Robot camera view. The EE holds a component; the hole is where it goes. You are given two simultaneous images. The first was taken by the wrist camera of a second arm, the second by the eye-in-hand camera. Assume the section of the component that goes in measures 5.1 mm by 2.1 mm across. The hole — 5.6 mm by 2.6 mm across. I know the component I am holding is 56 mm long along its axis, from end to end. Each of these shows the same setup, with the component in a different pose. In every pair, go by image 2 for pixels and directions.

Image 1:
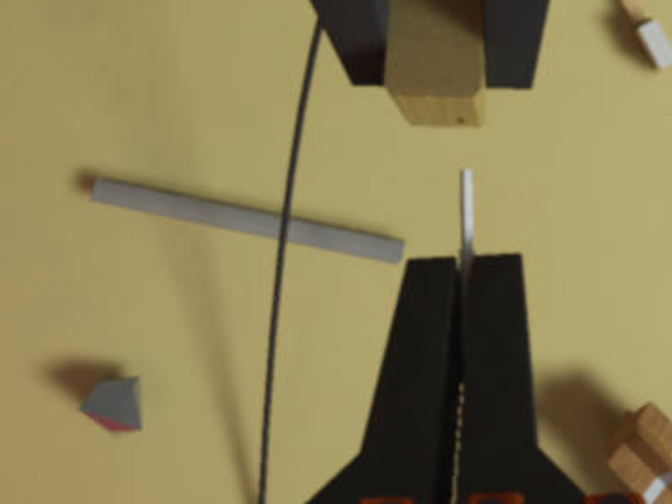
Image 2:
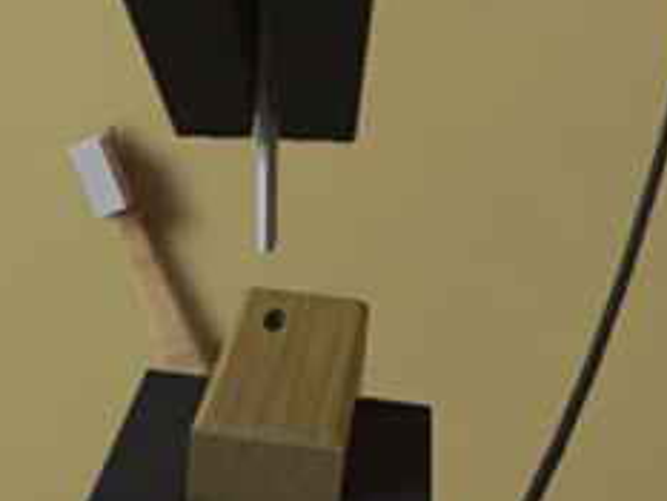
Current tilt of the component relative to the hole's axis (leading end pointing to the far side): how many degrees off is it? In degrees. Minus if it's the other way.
-0.5

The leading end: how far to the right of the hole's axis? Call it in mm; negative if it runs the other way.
-2

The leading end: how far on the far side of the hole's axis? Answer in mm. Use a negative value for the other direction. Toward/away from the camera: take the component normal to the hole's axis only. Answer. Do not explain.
+1

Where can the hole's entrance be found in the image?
(275, 319)

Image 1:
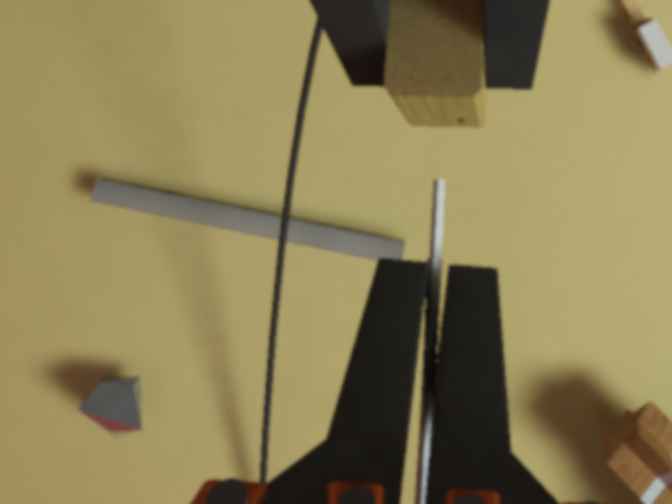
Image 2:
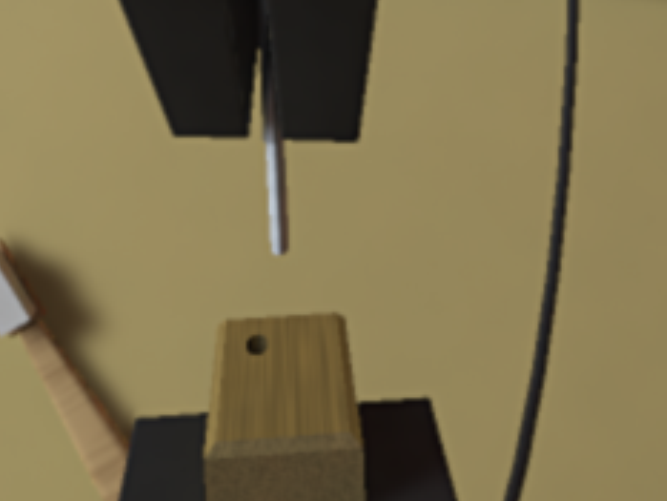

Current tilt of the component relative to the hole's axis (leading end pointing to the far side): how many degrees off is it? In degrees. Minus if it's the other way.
+1.4

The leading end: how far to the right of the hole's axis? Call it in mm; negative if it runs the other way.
+3

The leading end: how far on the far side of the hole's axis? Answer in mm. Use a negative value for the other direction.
+2

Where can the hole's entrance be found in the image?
(256, 344)

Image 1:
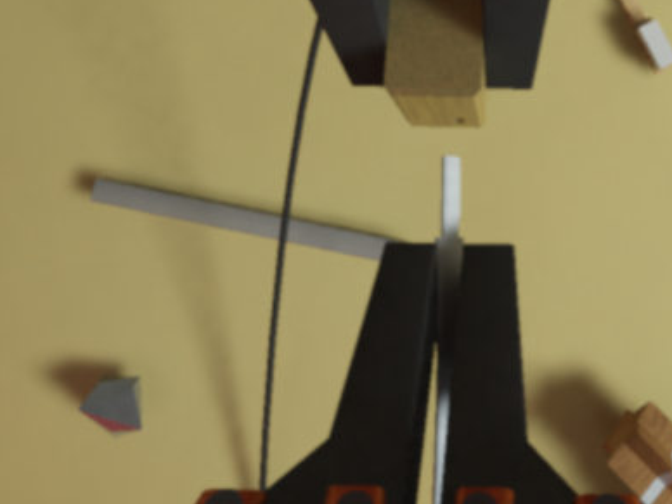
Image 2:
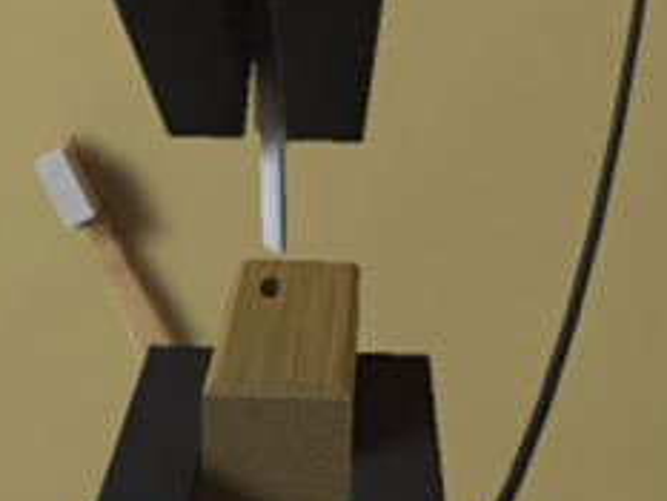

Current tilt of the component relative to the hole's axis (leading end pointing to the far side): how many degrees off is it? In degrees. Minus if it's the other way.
-0.3

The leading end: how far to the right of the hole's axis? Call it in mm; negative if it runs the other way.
0

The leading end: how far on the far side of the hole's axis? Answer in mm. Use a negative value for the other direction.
-4

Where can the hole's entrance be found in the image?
(270, 286)

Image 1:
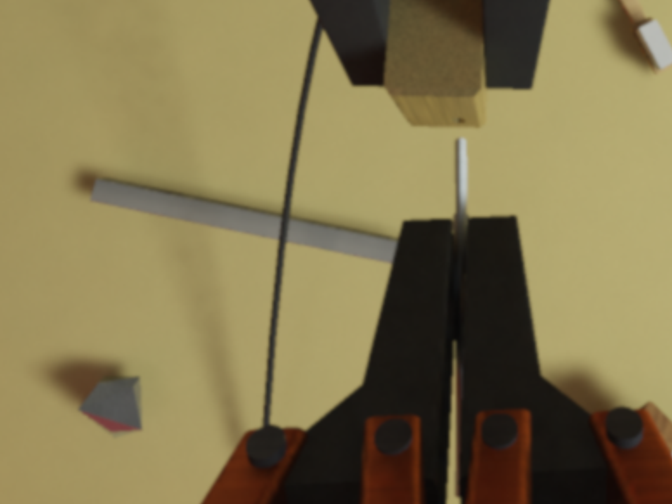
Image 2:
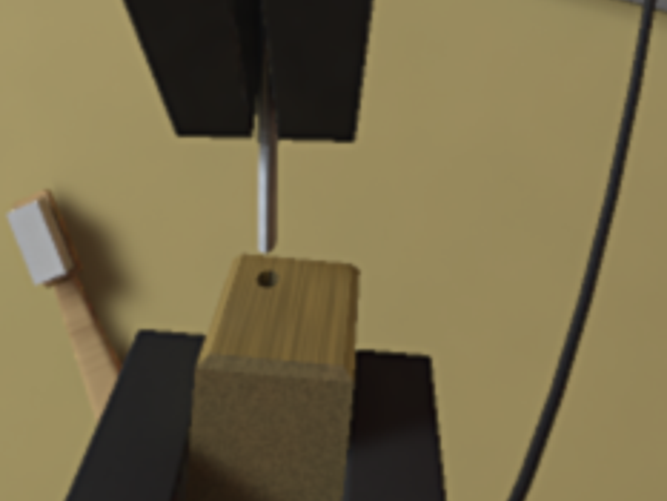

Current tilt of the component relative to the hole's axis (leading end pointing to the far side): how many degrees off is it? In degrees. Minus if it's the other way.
+5.5

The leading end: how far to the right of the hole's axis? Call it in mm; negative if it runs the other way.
0

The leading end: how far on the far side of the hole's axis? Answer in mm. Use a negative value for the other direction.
+1

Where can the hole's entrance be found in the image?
(267, 278)

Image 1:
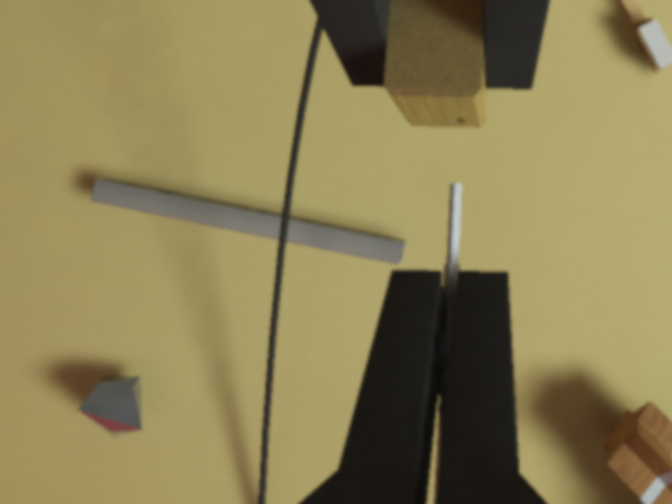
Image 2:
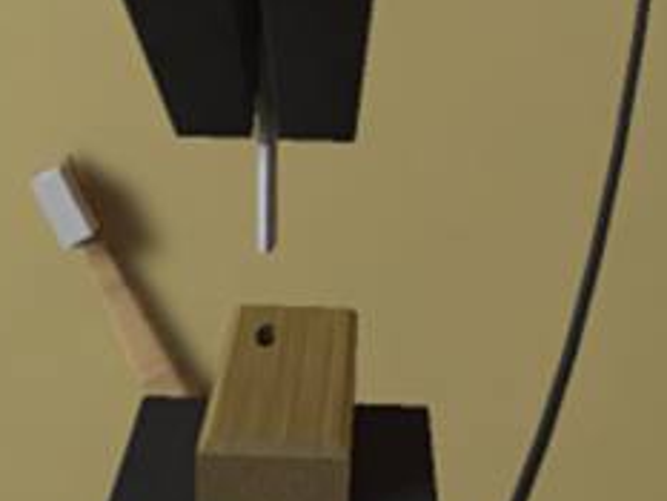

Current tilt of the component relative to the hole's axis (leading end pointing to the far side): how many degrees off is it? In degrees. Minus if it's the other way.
0.0

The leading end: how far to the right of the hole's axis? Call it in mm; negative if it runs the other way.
0

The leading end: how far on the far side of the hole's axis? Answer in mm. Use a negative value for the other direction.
0

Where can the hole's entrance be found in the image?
(266, 335)
